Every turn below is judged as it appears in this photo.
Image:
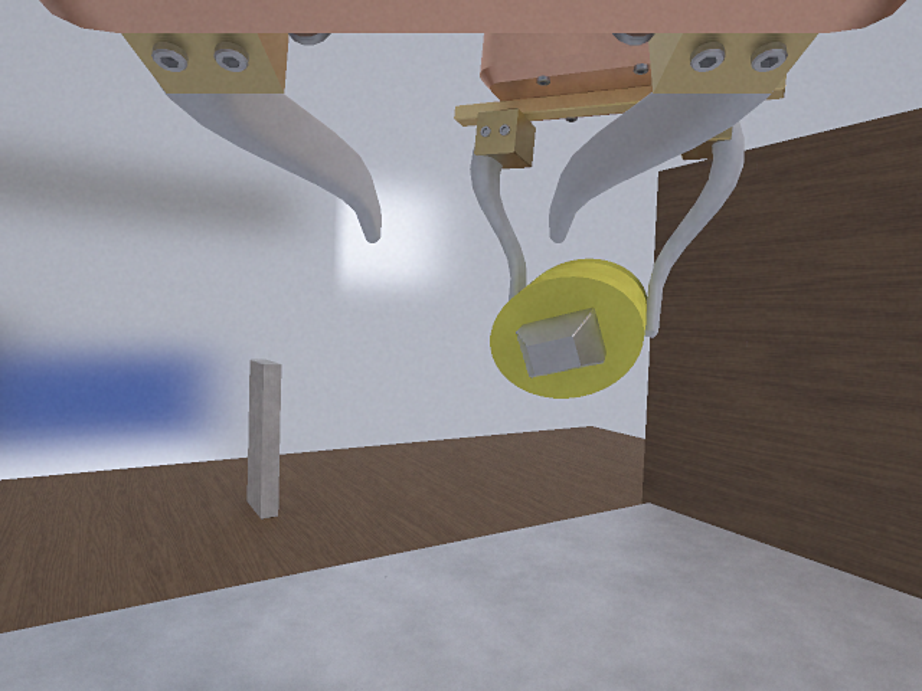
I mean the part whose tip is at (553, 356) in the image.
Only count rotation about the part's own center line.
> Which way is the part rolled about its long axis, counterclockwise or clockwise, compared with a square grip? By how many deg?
Counterclockwise, 16 deg
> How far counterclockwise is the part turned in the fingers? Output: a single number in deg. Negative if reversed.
16
